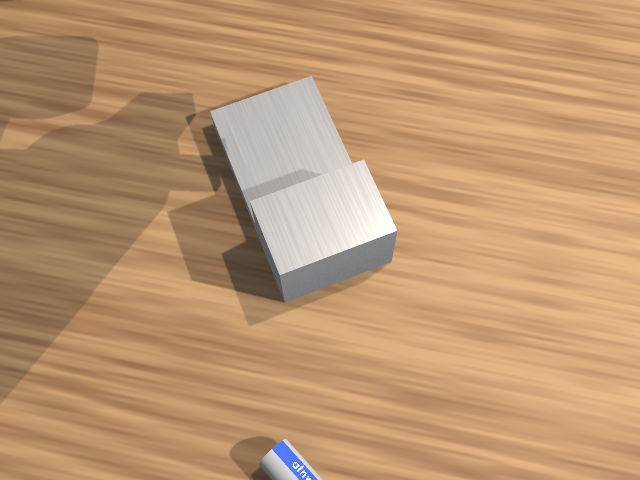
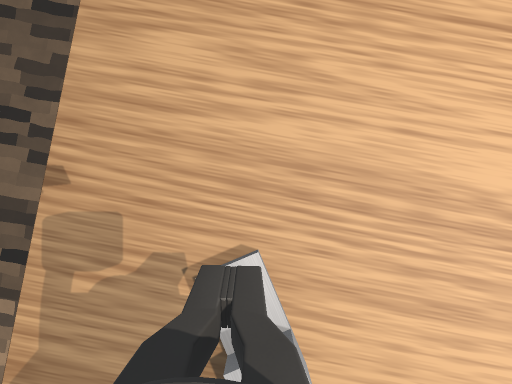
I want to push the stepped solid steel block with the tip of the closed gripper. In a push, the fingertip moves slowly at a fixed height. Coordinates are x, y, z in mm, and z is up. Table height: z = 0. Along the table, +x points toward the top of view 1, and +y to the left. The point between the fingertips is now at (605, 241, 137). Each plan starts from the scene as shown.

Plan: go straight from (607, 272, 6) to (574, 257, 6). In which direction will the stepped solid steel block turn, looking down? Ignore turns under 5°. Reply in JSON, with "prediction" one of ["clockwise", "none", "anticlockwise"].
{"prediction": "none"}

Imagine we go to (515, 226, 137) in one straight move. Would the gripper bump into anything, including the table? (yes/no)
no

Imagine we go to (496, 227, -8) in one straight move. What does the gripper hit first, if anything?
The stepped solid steel block

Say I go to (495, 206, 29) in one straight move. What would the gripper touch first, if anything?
The stepped solid steel block
